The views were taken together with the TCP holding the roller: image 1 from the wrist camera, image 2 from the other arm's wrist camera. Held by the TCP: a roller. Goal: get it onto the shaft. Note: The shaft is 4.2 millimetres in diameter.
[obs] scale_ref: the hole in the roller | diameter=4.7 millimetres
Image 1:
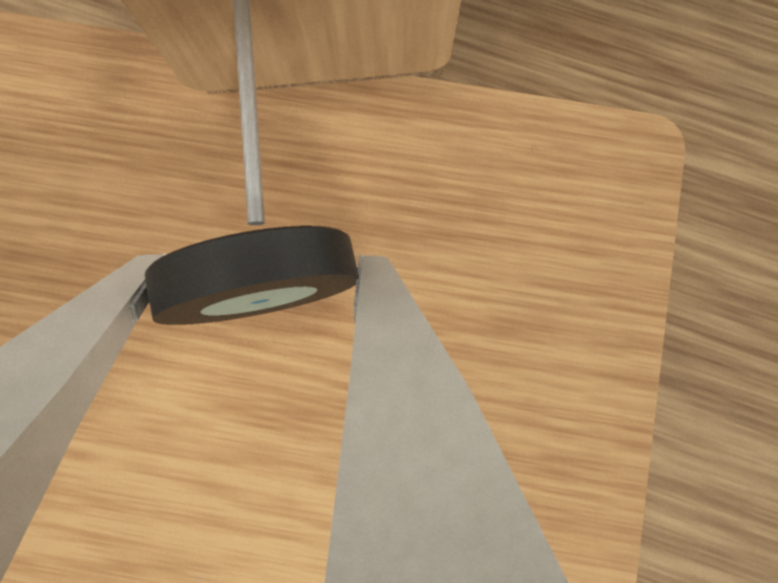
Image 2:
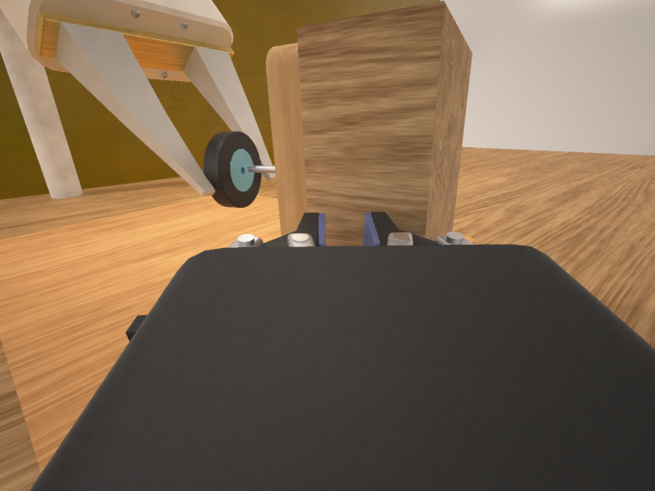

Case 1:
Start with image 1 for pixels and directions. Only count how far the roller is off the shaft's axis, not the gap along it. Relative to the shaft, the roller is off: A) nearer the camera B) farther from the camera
B
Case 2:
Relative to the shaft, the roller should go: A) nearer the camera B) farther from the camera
A
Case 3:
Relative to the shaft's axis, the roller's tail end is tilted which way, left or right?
right
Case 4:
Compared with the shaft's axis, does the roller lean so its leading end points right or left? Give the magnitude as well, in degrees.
7.4° left
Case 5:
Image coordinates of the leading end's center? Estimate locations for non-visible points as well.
(250, 256)
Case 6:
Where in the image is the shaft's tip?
(256, 223)
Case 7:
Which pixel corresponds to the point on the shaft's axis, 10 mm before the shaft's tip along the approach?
(258, 263)
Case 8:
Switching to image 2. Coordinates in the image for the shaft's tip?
(249, 168)
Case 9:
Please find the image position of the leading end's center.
(242, 170)
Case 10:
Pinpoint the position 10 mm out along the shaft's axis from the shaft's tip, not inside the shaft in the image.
(237, 168)
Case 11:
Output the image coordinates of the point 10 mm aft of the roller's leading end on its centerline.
(230, 170)
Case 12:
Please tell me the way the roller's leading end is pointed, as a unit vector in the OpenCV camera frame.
[0.94, 0.09, -0.32]
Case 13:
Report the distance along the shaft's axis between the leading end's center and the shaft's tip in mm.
7.7 mm
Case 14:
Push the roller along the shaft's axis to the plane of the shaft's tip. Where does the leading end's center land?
(252, 171)
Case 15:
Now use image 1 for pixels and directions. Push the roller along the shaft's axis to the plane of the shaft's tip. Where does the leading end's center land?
(249, 225)
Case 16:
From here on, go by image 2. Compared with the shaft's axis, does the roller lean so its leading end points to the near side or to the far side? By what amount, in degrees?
7.3° to the far side
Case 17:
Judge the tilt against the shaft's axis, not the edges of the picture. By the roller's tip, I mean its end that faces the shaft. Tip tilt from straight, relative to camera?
7.3° away from the camera.
